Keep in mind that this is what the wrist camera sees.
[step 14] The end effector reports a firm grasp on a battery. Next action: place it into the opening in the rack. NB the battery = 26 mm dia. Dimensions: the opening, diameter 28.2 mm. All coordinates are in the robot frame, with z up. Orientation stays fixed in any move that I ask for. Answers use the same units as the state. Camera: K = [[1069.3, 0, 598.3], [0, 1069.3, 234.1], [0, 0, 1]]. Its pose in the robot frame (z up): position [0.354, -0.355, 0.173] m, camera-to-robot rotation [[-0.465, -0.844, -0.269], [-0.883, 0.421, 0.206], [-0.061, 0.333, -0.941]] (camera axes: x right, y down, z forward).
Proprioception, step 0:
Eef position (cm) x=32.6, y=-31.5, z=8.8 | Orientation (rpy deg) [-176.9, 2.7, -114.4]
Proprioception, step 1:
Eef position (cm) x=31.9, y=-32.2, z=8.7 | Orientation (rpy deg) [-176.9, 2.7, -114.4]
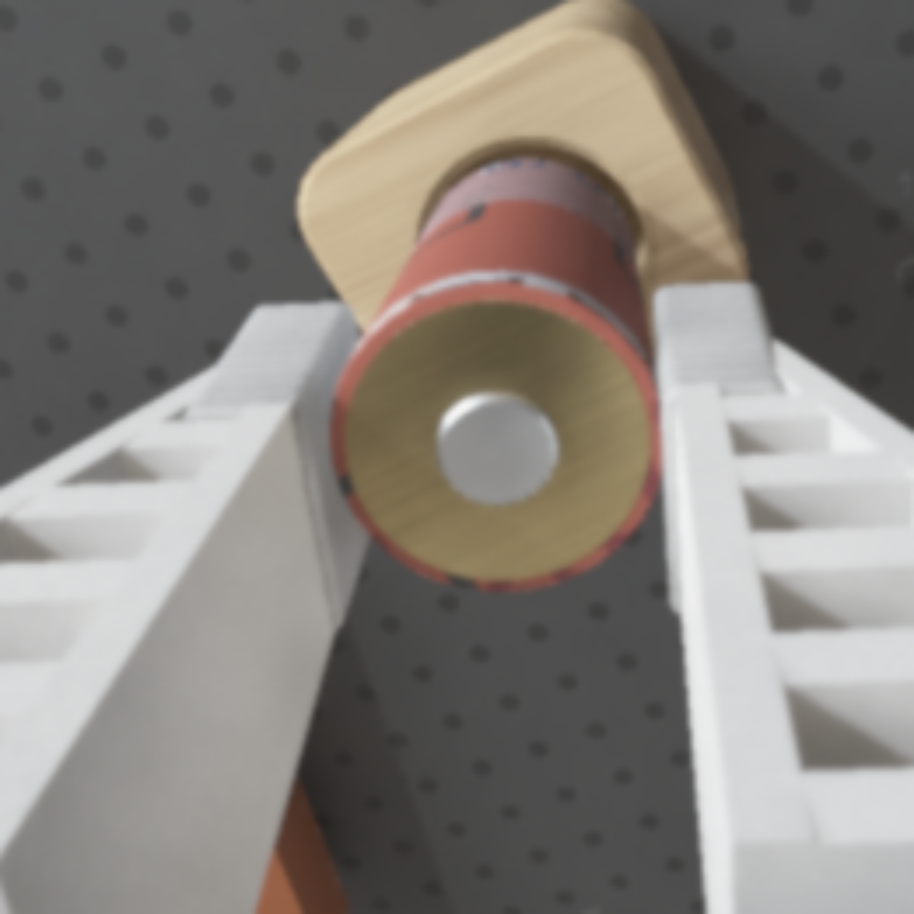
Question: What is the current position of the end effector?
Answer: x=31.9, y=-32.2, z=8.7
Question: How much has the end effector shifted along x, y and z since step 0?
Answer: x=-0.7, y=-0.7, z=-0.1
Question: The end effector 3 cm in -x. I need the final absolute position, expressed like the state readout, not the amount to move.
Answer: x=28.9, y=-32.2, z=8.7
